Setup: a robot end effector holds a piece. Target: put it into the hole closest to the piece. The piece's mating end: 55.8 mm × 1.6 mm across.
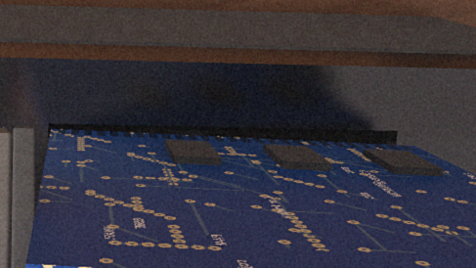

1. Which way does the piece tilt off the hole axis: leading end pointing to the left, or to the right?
right

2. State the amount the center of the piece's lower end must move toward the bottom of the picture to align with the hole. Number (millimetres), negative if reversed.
-0.3

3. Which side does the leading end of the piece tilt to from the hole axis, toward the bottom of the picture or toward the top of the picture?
down

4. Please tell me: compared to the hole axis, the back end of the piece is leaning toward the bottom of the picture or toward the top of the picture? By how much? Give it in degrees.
6° up

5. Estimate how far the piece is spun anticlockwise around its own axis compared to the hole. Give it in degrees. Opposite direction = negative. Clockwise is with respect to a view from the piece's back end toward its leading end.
0

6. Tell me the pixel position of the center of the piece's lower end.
(229, 142)

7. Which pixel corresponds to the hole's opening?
(224, 134)

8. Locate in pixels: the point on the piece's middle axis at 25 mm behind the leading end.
(267, 181)

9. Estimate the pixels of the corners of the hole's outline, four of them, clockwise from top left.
(49, 123), (396, 130), (395, 144), (48, 137)

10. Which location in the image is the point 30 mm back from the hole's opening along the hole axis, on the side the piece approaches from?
(294, 204)

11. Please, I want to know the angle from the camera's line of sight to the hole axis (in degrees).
23

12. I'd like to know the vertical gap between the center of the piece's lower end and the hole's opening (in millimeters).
3.3

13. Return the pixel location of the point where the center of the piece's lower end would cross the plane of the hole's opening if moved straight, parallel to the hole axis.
(223, 135)

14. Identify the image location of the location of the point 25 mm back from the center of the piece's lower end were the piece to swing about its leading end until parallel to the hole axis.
(288, 201)
